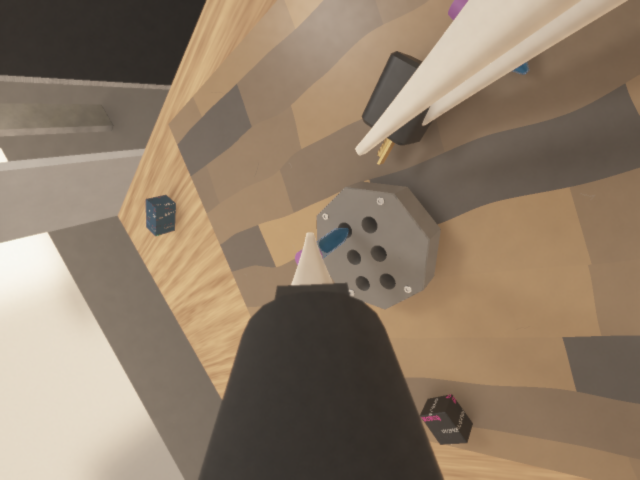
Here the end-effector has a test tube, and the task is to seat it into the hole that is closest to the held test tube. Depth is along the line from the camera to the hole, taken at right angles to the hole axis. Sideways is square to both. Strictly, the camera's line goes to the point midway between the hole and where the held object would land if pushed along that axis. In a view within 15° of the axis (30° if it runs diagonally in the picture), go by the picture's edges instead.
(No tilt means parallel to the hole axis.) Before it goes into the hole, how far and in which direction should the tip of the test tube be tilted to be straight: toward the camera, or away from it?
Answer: 4° away from the camera

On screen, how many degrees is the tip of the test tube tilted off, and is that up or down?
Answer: 5°, up

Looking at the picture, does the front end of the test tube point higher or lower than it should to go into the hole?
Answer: higher

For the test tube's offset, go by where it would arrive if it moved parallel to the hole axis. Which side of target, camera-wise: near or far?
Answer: Near.
